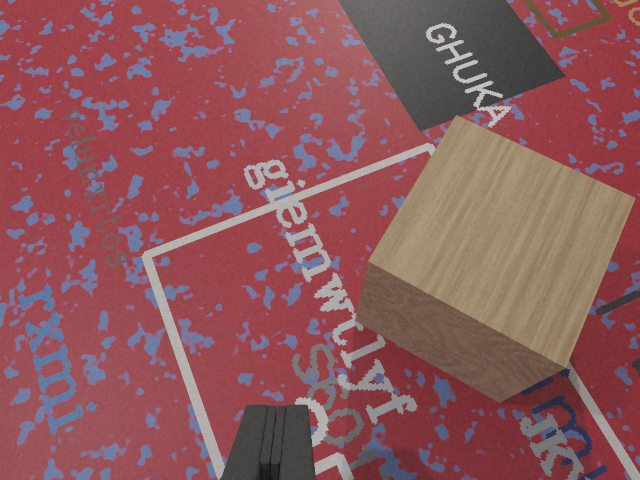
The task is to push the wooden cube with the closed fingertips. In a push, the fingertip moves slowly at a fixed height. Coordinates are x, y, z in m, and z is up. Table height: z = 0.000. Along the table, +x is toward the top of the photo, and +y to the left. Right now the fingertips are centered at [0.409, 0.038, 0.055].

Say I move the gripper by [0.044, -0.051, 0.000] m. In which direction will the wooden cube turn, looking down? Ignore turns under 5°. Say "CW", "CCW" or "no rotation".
no rotation

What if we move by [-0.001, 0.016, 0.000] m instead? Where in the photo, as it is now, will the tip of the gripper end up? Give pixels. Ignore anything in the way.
[214, 436]

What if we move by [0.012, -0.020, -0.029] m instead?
[348, 399]
